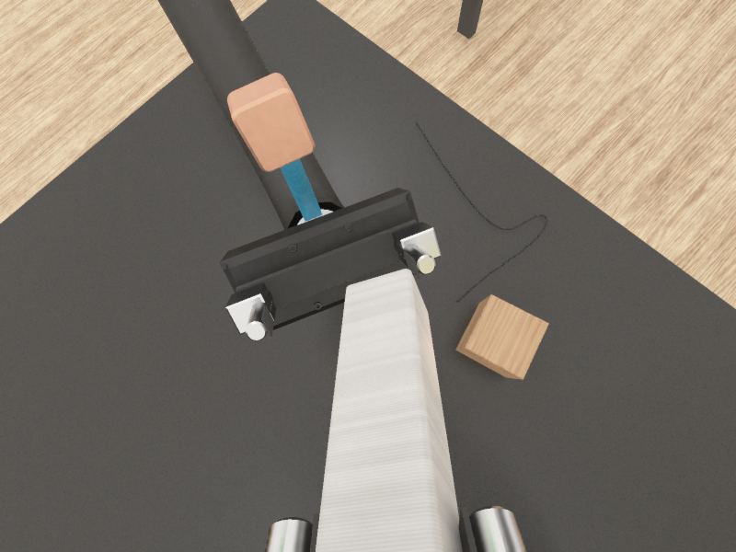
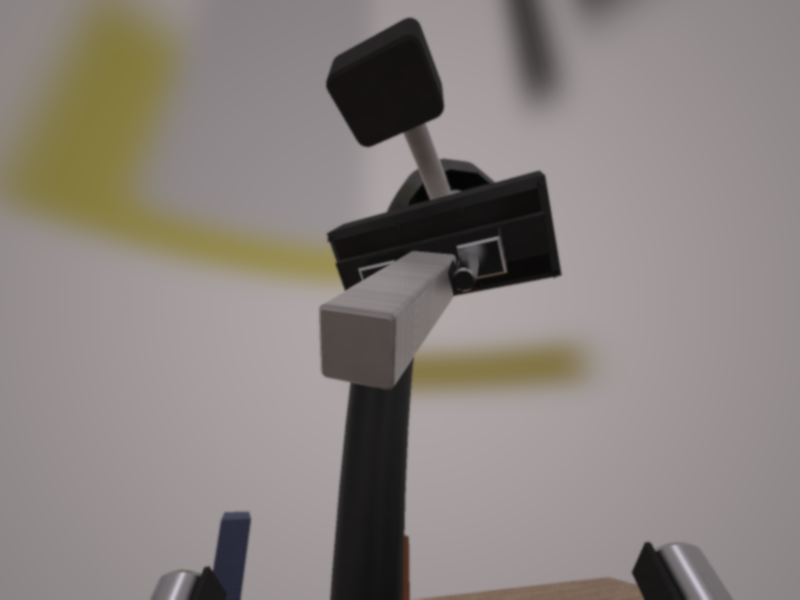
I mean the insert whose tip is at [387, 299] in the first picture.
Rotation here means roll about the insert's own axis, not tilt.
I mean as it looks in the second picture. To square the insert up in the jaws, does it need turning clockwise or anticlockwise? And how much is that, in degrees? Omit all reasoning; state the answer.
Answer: anticlockwise, 17°
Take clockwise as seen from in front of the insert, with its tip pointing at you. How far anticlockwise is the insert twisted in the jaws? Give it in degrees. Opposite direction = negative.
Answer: -17
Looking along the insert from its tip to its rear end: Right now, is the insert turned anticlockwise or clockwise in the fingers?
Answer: clockwise
